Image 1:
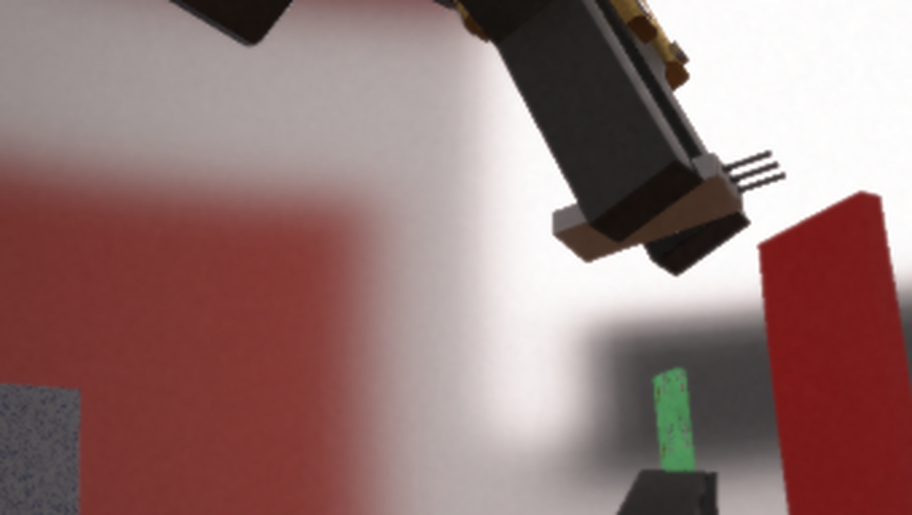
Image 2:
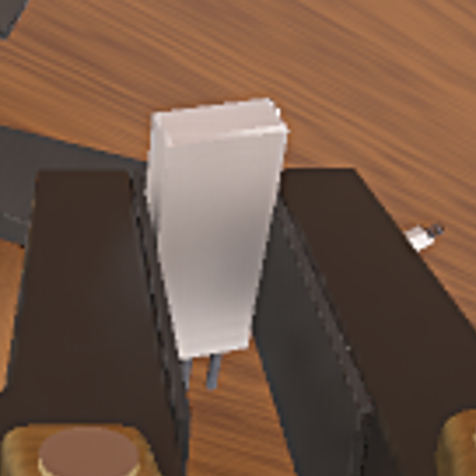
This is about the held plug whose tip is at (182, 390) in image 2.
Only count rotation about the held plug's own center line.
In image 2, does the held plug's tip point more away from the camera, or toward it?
Away
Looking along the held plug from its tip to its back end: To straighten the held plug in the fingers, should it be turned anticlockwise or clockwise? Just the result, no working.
Anticlockwise
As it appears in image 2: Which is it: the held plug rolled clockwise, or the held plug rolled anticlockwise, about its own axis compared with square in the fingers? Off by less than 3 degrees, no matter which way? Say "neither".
Anticlockwise
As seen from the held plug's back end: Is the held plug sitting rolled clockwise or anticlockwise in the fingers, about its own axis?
Anticlockwise
